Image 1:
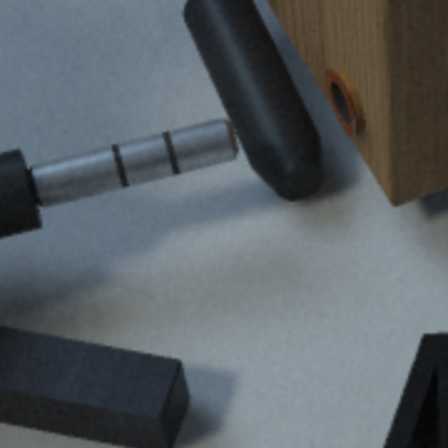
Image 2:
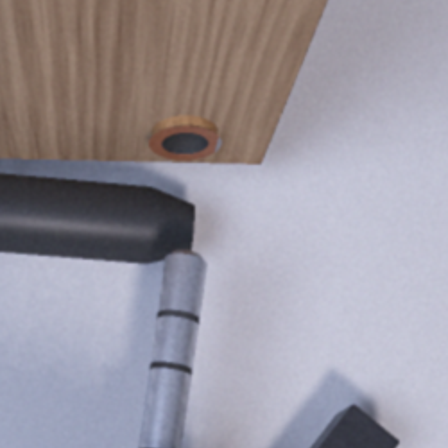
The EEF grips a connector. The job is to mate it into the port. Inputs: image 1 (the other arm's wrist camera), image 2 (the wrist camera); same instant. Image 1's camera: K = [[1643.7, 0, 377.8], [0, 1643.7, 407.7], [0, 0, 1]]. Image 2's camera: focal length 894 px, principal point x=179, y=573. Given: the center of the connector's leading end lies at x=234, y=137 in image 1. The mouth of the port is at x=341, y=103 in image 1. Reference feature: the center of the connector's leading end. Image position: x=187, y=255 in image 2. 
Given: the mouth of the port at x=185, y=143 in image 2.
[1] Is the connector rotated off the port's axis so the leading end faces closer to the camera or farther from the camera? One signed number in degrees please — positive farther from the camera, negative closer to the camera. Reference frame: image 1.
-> -7

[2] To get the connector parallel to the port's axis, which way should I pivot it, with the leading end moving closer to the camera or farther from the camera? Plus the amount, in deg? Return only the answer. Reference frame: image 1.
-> farther, 7 degrees

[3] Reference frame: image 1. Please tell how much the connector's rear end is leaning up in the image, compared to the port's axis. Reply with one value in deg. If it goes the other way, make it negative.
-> 6

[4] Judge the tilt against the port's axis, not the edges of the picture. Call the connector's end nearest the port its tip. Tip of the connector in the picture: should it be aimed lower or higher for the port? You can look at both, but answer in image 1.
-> higher

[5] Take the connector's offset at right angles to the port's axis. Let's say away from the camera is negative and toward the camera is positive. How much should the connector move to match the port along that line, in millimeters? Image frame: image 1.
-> -0.7 mm

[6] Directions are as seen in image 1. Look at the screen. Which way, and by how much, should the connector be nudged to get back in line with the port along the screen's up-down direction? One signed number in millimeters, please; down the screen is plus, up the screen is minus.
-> +0.7 mm

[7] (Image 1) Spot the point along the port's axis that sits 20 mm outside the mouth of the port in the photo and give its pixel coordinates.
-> x=215, y=150

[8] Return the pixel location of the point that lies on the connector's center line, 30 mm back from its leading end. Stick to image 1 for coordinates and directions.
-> x=31, y=188

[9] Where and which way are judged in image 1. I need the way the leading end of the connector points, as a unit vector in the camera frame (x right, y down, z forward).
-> [0.96, -0.26, 0.11]

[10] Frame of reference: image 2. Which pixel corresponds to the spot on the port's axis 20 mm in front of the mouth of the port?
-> x=187, y=279

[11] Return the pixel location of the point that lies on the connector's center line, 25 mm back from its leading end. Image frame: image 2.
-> x=163, y=424

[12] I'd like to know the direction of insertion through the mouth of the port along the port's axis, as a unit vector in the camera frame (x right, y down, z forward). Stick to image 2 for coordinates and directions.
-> [-0.02, -1.00, -0.01]

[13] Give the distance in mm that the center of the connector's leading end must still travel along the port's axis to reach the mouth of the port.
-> 16.8 mm

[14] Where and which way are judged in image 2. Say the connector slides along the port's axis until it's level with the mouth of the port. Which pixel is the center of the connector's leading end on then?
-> x=185, y=140

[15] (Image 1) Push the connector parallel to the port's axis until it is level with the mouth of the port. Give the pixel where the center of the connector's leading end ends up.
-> x=340, y=98

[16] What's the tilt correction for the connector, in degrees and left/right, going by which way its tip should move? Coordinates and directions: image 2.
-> 9° left

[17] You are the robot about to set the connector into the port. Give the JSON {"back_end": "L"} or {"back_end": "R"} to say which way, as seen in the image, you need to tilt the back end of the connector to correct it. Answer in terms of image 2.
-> {"back_end": "R"}
